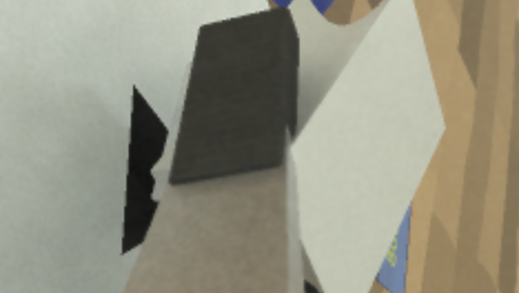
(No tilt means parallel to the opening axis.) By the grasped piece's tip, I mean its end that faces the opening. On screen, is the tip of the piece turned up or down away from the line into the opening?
up

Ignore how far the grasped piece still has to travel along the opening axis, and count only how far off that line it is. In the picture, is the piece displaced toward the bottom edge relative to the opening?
No

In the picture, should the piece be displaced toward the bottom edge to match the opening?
Yes

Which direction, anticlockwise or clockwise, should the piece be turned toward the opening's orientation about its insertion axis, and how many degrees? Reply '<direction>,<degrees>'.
anticlockwise,7

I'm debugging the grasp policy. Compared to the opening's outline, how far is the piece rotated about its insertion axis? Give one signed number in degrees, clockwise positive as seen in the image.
7°

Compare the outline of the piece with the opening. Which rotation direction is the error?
Clockwise

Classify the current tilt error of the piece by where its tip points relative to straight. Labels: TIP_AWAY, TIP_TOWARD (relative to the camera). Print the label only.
TIP_AWAY

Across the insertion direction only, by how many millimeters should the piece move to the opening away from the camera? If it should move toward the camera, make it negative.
-1.7 mm

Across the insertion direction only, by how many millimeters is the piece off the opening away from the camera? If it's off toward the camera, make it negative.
+1.7 mm
